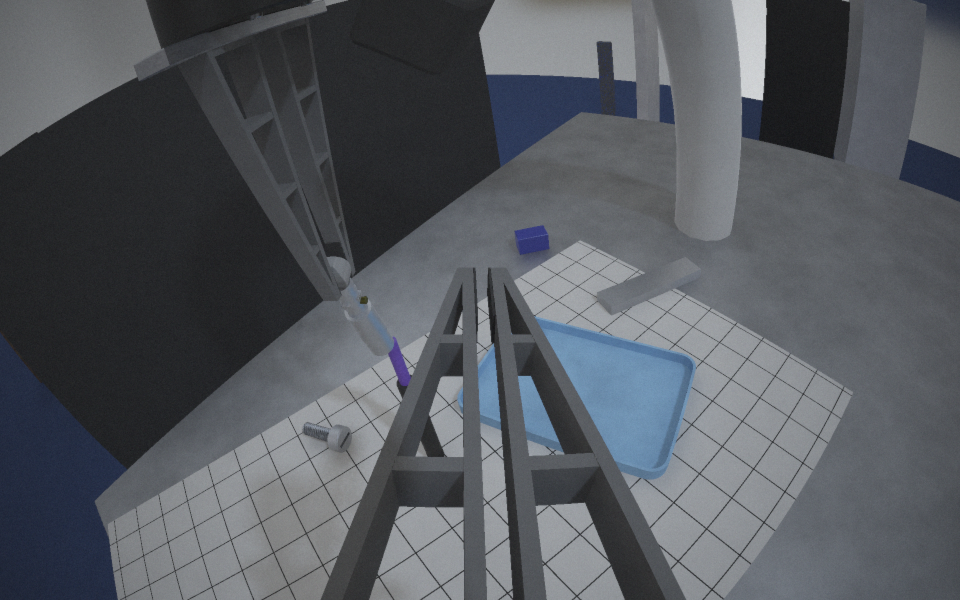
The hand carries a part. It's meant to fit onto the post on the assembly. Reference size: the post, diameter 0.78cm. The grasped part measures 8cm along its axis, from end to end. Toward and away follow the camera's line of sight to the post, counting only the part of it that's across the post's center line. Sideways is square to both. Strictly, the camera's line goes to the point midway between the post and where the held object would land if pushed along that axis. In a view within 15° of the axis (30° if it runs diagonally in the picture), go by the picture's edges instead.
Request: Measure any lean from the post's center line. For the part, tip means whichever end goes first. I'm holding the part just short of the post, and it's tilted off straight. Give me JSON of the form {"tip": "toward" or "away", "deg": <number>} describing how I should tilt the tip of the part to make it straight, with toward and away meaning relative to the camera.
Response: {"tip": "toward", "deg": 17}
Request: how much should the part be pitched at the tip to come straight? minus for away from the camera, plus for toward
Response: +17°
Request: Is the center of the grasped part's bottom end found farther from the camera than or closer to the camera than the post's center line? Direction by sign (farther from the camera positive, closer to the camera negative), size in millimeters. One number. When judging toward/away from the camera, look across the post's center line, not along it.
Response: -3.0
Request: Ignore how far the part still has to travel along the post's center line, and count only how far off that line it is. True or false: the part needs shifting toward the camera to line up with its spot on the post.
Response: False
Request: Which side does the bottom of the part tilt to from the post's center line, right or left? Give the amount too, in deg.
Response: Right, 7°
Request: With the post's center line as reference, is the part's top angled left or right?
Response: Left
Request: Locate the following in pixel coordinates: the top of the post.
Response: (389, 341)
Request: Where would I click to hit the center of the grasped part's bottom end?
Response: (381, 344)
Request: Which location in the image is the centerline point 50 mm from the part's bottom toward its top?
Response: (350, 298)
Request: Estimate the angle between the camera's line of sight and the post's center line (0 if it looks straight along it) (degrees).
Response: 49°
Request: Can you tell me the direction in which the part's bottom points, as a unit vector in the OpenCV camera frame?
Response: [0.16, 0.52, 0.84]
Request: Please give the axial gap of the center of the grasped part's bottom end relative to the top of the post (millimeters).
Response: 2.4 mm
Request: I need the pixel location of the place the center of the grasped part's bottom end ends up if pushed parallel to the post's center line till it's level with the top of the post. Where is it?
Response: (383, 347)
